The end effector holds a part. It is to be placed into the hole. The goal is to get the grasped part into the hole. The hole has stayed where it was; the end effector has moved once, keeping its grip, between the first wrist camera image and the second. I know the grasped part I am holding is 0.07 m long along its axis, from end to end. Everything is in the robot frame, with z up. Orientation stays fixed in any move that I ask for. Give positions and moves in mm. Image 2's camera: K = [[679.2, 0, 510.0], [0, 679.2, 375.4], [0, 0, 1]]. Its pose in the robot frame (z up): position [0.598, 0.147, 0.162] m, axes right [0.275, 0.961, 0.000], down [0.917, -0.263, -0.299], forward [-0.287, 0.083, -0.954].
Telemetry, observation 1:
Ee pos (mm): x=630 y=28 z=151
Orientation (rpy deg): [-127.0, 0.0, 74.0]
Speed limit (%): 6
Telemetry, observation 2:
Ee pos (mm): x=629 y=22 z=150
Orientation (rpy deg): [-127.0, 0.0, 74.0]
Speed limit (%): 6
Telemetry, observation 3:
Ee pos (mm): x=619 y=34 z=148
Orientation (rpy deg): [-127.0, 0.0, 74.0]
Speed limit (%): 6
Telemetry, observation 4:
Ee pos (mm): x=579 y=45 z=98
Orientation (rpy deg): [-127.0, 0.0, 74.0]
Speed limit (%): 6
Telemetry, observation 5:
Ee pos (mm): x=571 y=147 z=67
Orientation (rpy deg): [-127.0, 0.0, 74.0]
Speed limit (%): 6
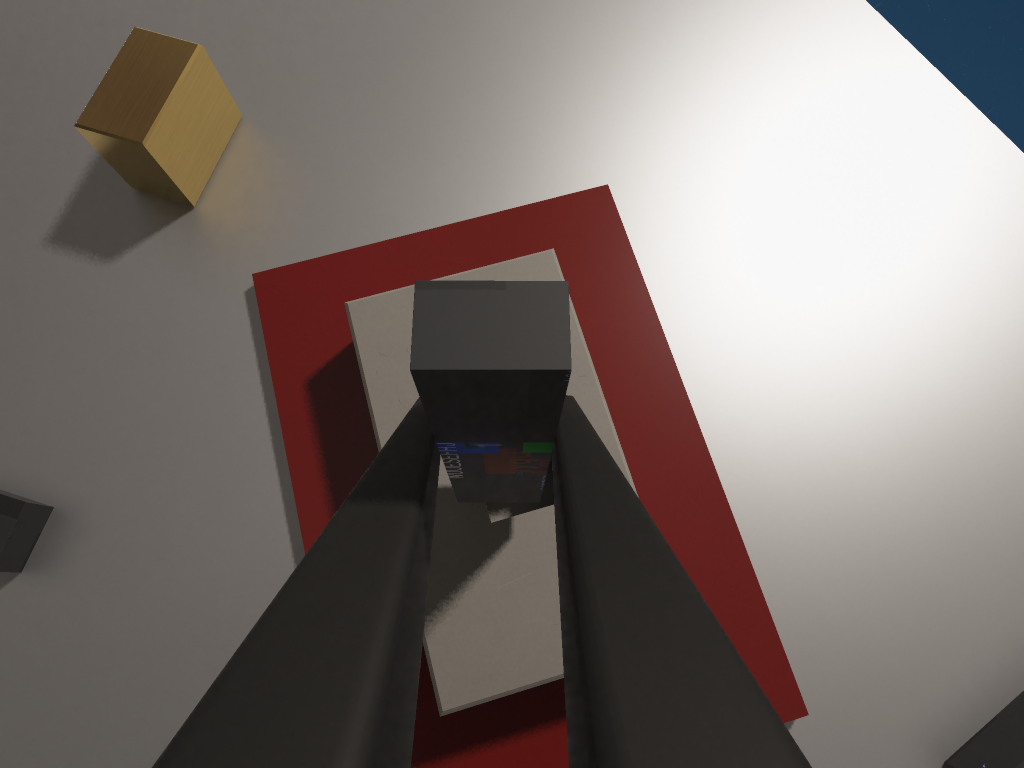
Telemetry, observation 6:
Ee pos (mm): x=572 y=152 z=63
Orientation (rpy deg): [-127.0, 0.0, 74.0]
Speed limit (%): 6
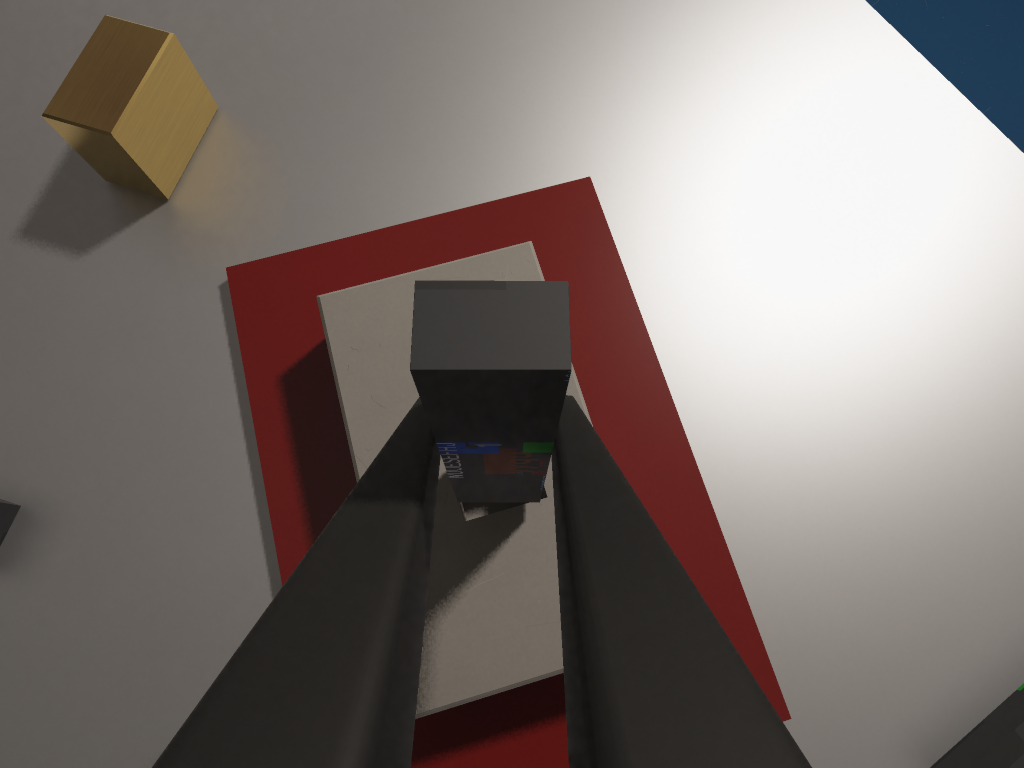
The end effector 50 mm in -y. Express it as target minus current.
x=0 y=-50 z=0
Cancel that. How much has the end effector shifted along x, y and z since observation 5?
x=1 y=5 z=-4
